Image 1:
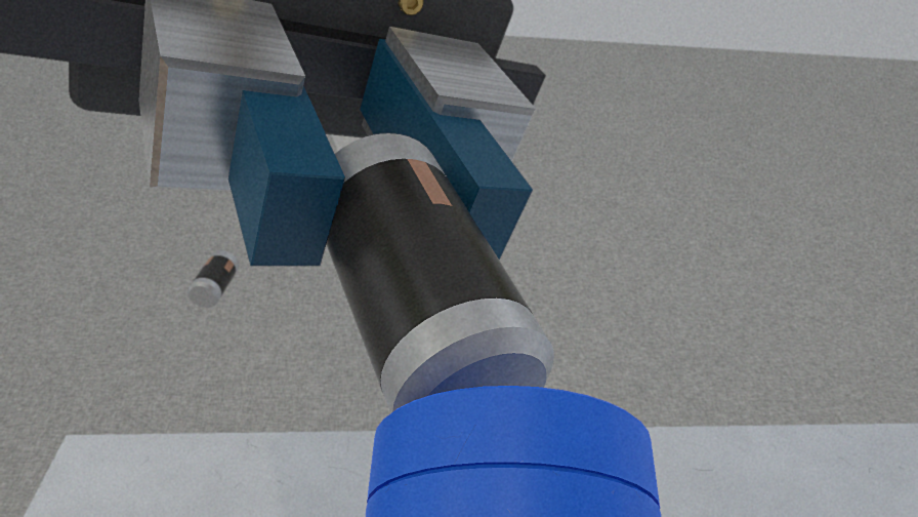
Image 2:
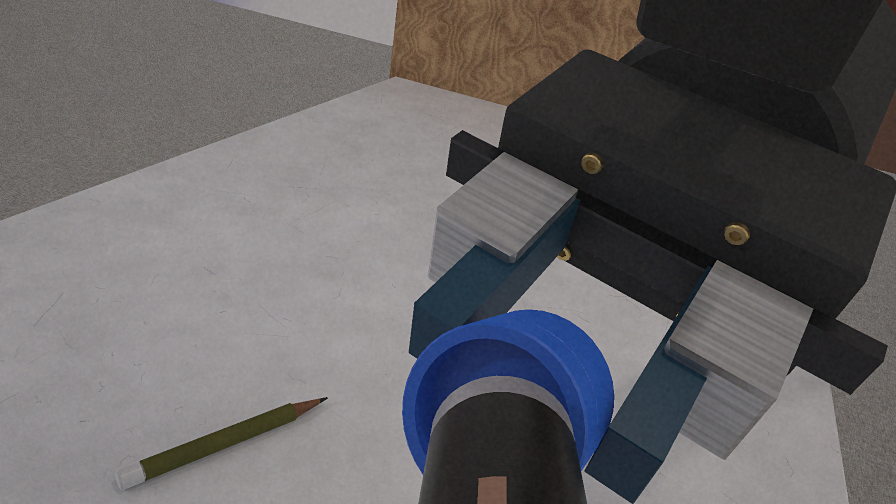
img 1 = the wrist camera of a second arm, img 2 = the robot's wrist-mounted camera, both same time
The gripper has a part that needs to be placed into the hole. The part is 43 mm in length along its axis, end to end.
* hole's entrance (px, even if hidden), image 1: (510, 444)
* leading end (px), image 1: (482, 401)
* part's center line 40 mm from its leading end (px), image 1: (379, 195)
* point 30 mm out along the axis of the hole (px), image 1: (509, 235)
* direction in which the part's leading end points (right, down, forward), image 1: [0.37, 0.65, -0.66]
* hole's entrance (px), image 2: (488, 421)
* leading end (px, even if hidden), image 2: (501, 431)
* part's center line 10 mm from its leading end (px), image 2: (501, 473)
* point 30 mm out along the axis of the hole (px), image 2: (398, 485)
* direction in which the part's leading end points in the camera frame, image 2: [0.07, -0.31, 0.95]
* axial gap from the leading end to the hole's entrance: 4 mm
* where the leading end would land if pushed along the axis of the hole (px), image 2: (510, 424)
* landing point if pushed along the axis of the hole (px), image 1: (482, 438)
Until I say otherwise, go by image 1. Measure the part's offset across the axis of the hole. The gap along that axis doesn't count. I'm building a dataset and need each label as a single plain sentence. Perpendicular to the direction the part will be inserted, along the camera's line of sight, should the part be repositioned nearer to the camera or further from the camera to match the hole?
It should be repositioned further from the camera.
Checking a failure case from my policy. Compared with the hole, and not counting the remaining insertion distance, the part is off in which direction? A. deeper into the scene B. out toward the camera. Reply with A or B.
B
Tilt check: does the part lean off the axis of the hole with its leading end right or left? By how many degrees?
right, 24°
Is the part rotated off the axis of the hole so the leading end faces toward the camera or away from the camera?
toward
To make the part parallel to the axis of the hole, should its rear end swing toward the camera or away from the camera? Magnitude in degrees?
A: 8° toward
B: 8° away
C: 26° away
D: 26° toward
A
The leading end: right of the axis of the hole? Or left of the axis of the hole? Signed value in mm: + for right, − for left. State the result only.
-3
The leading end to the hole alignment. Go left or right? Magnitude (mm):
right, 3 mm
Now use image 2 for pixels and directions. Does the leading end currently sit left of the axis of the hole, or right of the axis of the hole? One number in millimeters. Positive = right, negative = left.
4
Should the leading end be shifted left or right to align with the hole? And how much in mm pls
left, 4 mm
